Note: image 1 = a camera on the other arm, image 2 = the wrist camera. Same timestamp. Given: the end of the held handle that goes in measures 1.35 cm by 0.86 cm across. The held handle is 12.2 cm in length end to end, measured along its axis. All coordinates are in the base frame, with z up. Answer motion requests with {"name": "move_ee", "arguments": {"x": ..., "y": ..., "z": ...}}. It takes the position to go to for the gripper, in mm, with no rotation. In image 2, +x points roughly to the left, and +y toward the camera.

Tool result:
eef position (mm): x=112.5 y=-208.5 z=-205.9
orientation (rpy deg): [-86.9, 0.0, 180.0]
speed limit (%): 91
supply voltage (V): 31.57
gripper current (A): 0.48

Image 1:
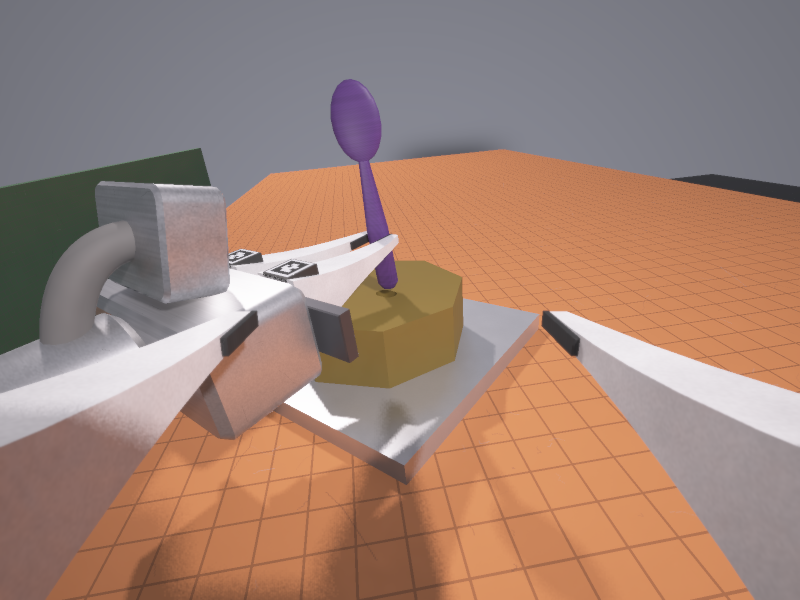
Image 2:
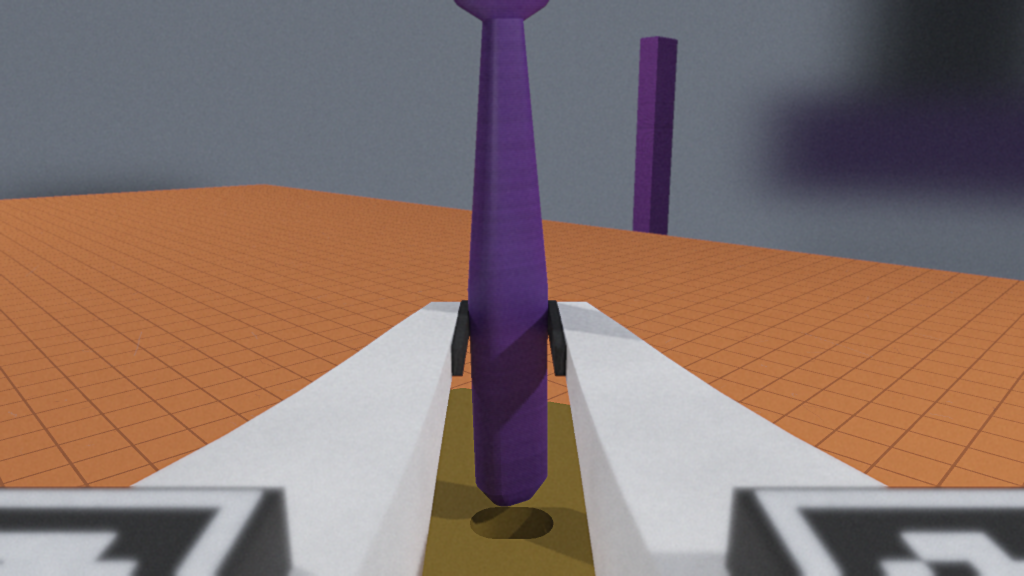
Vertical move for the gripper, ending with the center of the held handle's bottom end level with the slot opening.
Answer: {"name": "move_ee", "arguments": {"x": 112.5, "y": -208.5, "z": -209.3}}
